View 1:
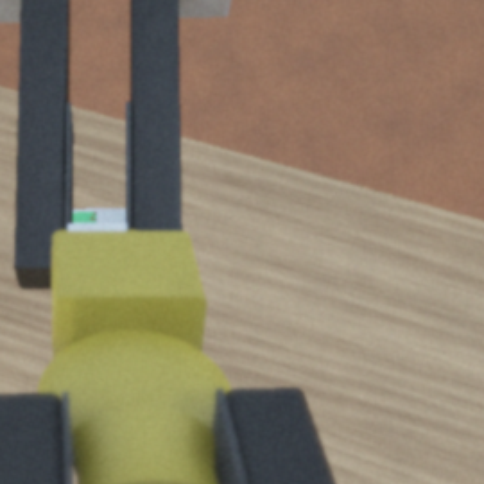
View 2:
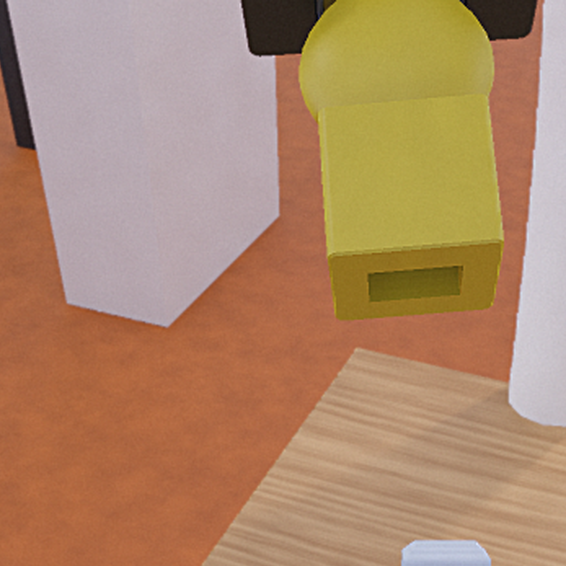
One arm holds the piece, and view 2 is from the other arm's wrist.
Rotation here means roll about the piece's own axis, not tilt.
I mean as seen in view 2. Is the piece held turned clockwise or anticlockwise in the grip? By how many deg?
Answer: 2° anticlockwise

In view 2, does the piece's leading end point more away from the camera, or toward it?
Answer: toward

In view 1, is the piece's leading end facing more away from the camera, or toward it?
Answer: away
